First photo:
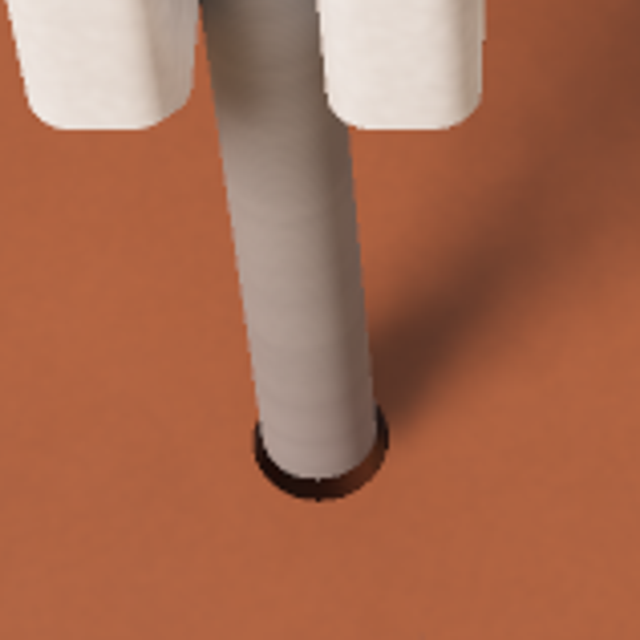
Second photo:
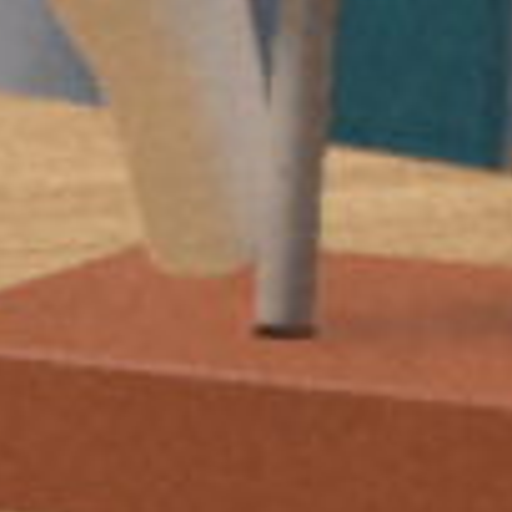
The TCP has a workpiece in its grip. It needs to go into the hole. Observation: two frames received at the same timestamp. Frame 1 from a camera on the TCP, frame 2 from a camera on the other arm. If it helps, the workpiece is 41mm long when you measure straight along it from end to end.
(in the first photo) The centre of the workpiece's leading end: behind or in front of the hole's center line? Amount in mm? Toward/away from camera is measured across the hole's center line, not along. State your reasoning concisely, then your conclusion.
The first photo: lower end at (320, 437), hole at (320, 439)
The second photo: lower end at (284, 329), hole at (284, 332)
Let g be the gap along the axis, d the offset away from the first photo's camera, and s the offset to the right in the first photo
s ≈ 0.0 mm
In the first photo it looks 0.1 mm out along the axis: 0.44 g + 0.9 d = 0.1
In the second photo it looks 0.3 mm out along the axis: 0.98 g + 0.18 d - 0.08 s = 0.3
Solving: g = 0.3 mm, d = 0.0 mm
Final answer: 0.0 mm

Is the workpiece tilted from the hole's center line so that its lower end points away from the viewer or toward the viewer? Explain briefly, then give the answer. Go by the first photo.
Lower end at (320, 437)
30 mm back along its center line: (275, 56)
If it were straight, that would be at (283, 117)
The difference has a component of 63.6 px away from the viewer
At about 20.31 px/mm, that's 63.6 / 20.31 = 3.1 mm
Its top leans asin(3.1 / 30) = 6° that way, so its lower end points toward the viewer
Final answer: Toward
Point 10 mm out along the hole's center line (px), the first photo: (310, 345)
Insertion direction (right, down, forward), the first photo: [-0.02, 0.52, 0.85]
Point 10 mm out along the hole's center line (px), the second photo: (287, 231)
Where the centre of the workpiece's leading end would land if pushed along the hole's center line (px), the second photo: (283, 332)
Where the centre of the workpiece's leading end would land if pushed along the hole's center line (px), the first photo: (320, 440)
